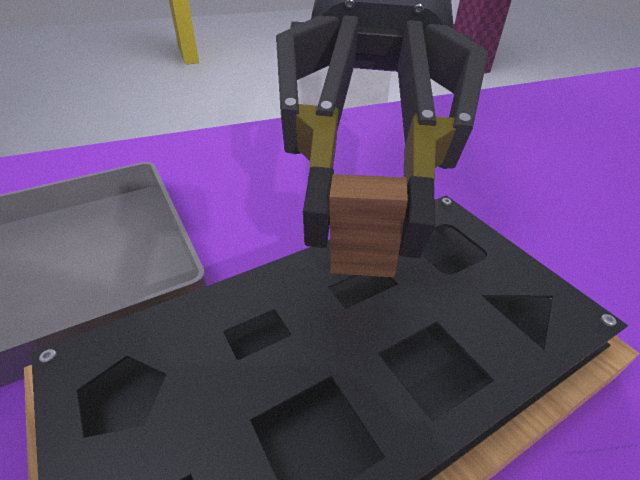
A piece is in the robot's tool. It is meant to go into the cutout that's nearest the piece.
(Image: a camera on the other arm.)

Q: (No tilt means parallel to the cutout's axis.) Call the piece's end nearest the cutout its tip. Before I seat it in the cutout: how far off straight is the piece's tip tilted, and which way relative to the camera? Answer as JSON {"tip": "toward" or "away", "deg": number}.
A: {"tip": "away", "deg": 5}

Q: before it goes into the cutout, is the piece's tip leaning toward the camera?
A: no

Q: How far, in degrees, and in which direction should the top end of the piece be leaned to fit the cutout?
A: 2° to the right

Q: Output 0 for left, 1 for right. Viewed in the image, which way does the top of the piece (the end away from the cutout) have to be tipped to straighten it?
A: 1

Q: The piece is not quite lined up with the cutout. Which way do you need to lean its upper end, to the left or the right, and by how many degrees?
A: To the right, 2°

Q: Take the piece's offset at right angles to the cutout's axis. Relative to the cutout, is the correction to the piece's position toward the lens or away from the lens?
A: Toward the lens

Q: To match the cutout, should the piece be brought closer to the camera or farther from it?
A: Closer

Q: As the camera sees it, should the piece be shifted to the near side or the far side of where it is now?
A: the near side

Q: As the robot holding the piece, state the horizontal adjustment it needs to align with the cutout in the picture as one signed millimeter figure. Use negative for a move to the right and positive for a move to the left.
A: -1.4 mm

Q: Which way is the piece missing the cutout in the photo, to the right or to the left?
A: It's missing it to the left.

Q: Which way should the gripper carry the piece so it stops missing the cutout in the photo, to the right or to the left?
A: It should carry it to the right.

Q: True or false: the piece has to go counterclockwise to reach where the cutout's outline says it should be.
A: True.
